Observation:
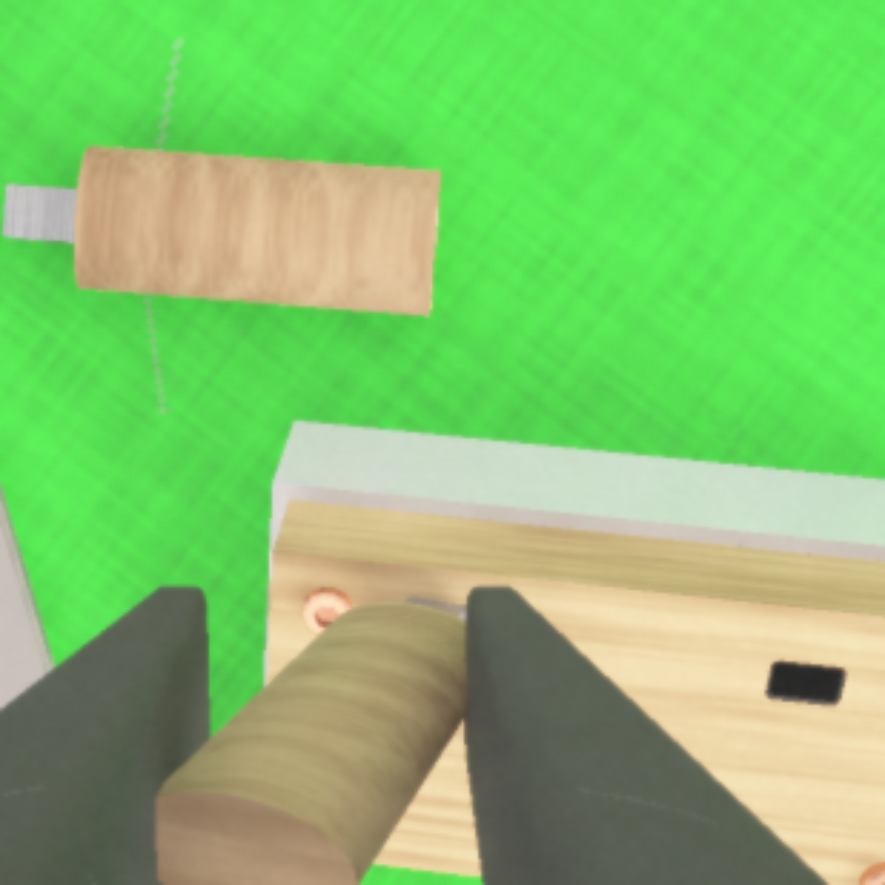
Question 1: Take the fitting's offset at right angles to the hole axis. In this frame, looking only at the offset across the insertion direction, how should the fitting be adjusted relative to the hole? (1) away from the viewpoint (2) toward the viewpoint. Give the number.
1

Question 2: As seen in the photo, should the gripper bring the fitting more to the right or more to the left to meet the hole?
It should bring it more to the right.

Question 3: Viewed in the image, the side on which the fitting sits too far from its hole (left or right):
Left

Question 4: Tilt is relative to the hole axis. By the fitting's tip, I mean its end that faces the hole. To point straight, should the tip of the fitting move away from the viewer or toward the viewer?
toward

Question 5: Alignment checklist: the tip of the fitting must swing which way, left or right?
left
